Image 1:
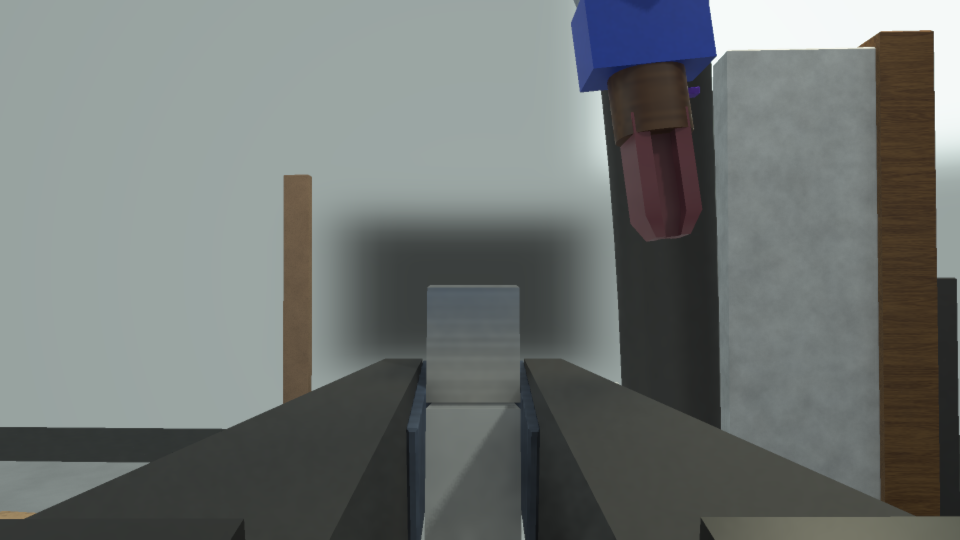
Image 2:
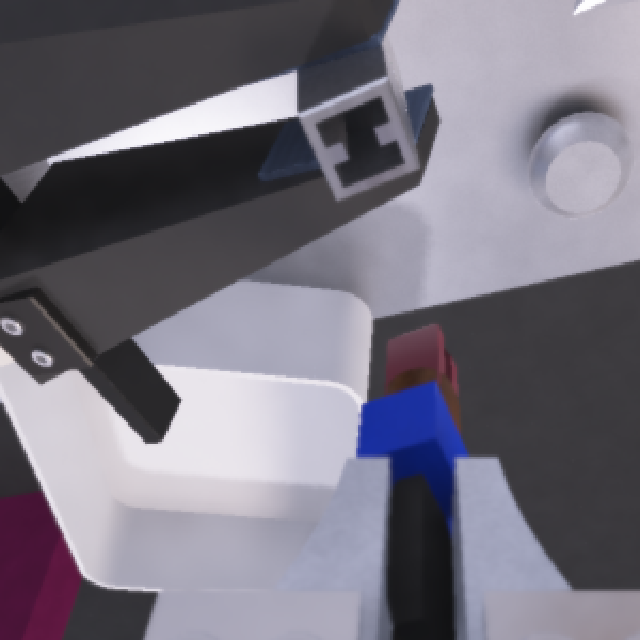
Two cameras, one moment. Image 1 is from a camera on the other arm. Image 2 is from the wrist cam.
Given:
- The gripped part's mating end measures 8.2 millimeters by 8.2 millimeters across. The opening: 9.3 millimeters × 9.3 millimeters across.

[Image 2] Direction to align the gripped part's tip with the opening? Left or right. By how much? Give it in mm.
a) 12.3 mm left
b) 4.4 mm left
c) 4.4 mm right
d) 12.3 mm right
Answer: b
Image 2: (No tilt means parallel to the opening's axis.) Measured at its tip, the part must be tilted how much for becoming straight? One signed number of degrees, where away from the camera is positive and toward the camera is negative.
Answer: -6°
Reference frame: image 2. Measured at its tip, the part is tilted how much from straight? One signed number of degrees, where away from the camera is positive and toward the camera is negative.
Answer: +6°
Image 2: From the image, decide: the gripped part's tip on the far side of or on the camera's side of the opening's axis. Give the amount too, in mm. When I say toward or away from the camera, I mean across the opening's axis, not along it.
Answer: Far side, 28.1 mm
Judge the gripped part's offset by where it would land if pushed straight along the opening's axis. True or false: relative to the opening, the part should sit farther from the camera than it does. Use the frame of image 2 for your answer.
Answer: False
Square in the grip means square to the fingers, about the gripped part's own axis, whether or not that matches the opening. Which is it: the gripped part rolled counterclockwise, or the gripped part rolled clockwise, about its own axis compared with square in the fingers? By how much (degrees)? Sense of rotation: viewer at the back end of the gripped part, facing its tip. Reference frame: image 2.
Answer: Counterclockwise, 21°
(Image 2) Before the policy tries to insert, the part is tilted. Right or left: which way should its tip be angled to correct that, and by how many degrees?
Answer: Left, 6 degrees
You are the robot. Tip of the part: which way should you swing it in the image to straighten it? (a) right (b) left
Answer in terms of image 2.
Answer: b
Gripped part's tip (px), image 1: [667, 237]
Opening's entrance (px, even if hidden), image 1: [473, 289]
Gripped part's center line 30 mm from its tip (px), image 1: [640, 39]
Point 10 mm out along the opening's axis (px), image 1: [473, 223]
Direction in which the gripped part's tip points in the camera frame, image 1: [0.12, 0.99, -0.07]
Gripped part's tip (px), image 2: [422, 343]
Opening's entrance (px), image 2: [361, 144]
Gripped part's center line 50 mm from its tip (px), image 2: [422, 590]
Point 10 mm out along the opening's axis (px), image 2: [365, 181]
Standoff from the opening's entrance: 7.5 mm
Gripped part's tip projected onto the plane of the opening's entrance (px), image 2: [417, 314]
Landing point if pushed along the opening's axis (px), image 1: [670, 288]
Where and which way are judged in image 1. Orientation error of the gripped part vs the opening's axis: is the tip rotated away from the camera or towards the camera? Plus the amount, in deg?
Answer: Away, 5°
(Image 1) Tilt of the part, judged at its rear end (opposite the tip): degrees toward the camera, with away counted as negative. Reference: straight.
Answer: 5°
